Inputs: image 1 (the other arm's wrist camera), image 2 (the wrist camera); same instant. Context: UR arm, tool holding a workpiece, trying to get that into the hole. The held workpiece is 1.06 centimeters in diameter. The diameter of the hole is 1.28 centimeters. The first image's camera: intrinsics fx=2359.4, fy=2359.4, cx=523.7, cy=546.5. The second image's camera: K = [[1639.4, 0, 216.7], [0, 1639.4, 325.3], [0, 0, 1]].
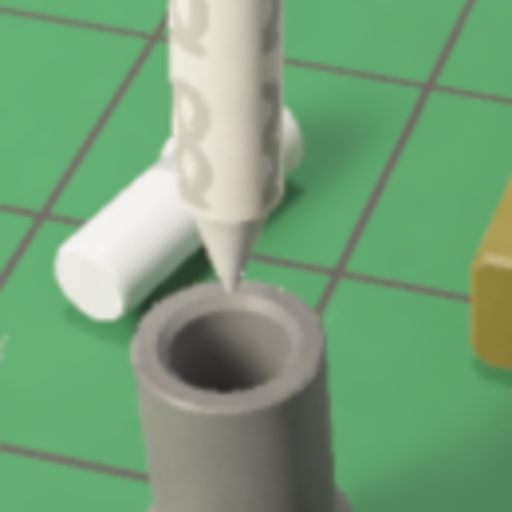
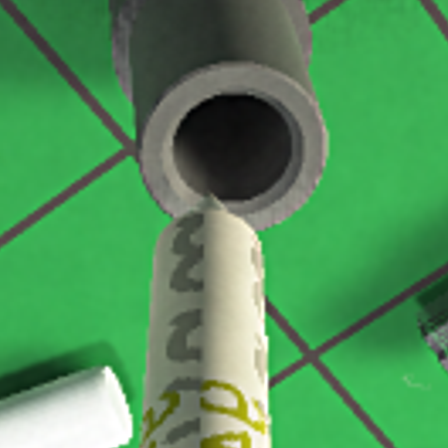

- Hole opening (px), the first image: [228, 342]
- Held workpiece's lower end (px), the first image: [231, 289]
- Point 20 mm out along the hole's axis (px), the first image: [212, 192]
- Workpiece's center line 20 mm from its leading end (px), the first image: [228, 130]
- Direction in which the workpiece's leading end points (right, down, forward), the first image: [-0.07, 0.71, 0.70]
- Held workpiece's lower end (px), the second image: [208, 196]
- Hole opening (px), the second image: [233, 153]
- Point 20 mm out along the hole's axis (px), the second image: [251, 243]
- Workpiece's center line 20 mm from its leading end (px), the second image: [207, 294]
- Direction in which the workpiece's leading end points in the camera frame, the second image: [0.00, -0.53, 0.85]
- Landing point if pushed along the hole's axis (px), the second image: [206, 182]
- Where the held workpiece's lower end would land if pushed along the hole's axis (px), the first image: [233, 313]

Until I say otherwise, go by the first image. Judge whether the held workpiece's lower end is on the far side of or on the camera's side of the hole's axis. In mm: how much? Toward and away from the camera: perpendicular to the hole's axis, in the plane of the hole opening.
4.3 mm to the far side

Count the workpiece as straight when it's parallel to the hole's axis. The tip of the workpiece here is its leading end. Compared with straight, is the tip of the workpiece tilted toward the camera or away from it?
The tip is tilted 3° toward the camera.

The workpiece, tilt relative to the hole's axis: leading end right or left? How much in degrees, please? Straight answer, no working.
4 degrees left

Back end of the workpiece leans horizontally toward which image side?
Right

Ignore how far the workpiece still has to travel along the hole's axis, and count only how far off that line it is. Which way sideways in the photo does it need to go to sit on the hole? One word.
left

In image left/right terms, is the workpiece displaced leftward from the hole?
No
